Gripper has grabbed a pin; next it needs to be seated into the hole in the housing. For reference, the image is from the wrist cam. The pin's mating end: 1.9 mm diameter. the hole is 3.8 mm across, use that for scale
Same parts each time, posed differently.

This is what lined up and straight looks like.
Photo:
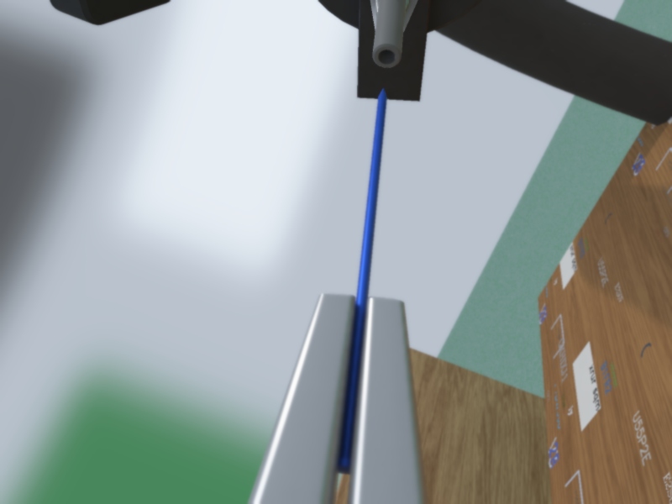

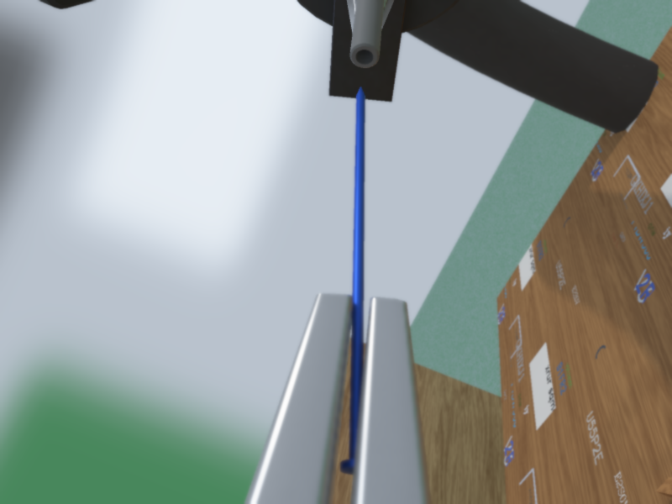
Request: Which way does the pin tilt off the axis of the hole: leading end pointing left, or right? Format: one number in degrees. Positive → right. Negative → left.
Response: -3.6

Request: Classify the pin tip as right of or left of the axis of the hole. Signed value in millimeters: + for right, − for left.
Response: -0.1

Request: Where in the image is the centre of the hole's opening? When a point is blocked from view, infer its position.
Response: [364, 57]

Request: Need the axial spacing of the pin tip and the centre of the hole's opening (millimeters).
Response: 7.8 mm

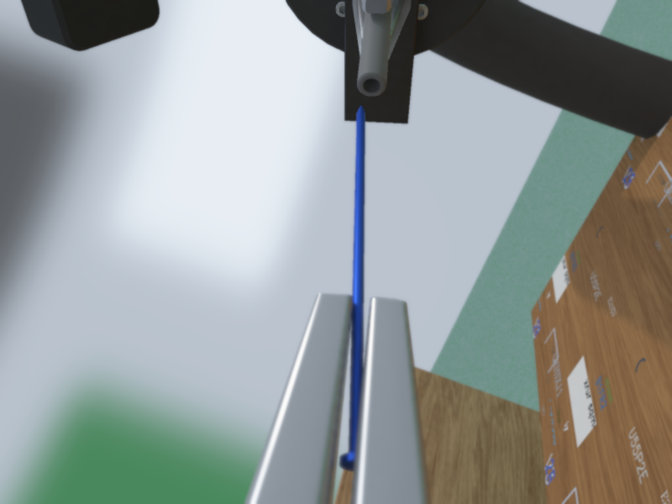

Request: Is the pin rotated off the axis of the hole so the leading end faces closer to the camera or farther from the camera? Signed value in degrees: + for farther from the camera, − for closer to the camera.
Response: 4.2

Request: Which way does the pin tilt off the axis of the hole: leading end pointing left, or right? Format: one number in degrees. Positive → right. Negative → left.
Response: -3.2

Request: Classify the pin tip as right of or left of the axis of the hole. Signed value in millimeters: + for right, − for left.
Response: -1.8

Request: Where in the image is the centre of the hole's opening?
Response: [371, 85]

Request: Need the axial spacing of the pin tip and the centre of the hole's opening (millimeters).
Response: 2.9 mm

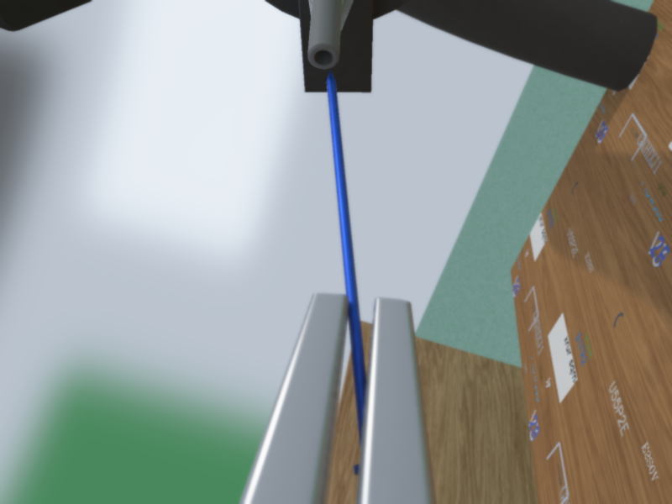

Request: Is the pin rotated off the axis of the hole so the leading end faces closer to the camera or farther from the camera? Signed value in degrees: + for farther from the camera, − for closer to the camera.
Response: -2.4

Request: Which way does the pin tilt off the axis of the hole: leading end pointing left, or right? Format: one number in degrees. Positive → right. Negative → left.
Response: -6.3

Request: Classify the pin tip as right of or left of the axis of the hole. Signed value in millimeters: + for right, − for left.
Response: 1.5

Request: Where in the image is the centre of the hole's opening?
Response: [323, 57]

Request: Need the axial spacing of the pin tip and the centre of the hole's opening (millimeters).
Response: 0.2 mm

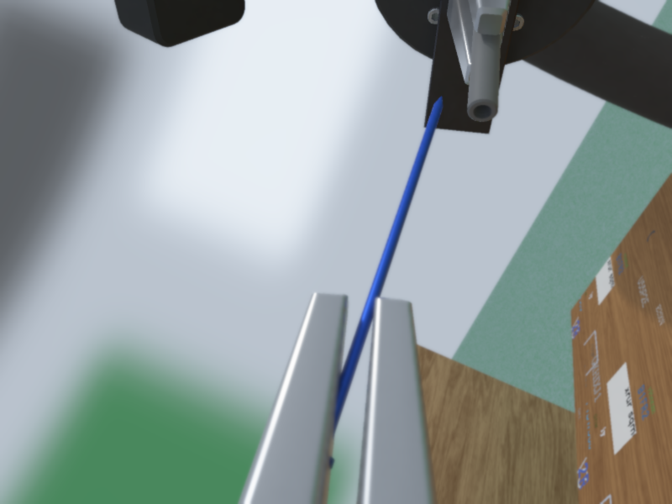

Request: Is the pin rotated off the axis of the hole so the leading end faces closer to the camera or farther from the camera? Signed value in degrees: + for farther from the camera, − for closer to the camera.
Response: 1.9

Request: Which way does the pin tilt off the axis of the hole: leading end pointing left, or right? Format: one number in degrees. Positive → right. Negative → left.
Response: 8.3

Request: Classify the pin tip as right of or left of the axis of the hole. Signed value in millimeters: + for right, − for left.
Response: -8.5

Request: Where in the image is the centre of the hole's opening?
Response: [482, 111]

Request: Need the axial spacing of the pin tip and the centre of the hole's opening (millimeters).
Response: 0.2 mm

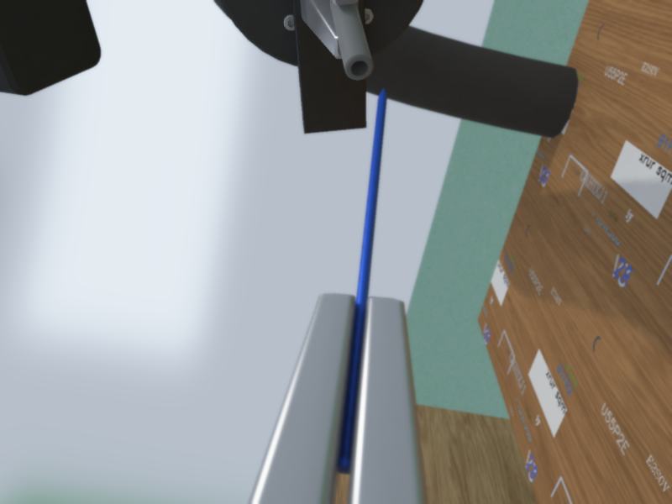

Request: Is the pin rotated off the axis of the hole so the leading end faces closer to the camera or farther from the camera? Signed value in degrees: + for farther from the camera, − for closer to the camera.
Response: -2.3

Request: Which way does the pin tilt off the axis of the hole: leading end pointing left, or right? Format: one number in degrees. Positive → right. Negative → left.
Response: 14.3

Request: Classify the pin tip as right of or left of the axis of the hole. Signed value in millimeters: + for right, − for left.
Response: 3.8

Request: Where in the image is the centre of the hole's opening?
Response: [359, 68]

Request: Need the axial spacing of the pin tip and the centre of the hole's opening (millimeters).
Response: 8.4 mm

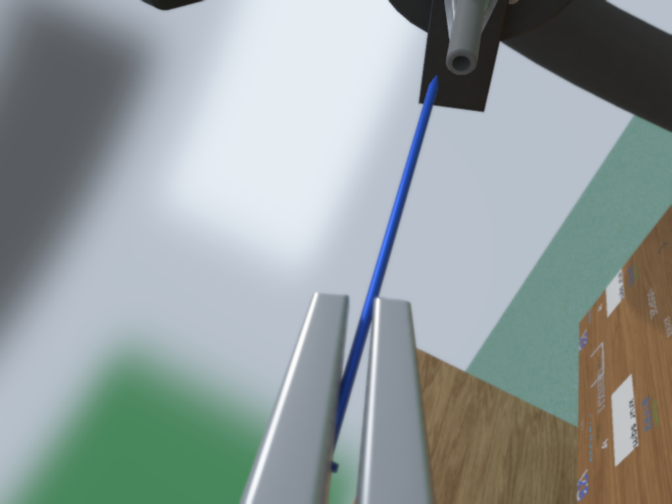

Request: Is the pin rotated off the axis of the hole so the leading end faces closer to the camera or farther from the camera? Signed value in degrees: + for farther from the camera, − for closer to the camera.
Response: -5.7

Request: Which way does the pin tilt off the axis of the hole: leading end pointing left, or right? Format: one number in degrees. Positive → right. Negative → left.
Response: 3.8

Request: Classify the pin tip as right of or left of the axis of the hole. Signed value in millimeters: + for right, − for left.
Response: -4.3

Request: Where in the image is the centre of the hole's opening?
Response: [461, 63]

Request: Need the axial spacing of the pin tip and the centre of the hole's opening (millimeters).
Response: 6.0 mm

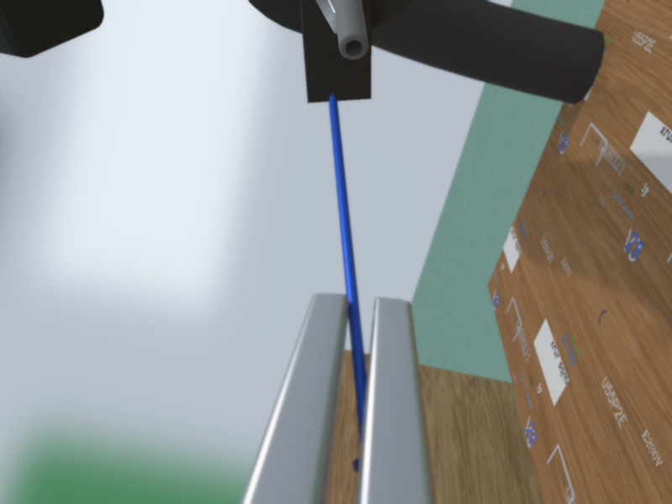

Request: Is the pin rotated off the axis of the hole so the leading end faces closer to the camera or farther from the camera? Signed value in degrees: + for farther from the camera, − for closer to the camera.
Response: 0.0

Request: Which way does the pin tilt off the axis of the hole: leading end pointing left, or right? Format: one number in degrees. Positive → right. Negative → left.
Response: 0.0

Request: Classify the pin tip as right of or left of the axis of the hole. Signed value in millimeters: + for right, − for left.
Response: -5.7

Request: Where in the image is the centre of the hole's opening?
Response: [354, 48]

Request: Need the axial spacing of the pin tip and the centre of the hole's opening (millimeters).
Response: 8.3 mm
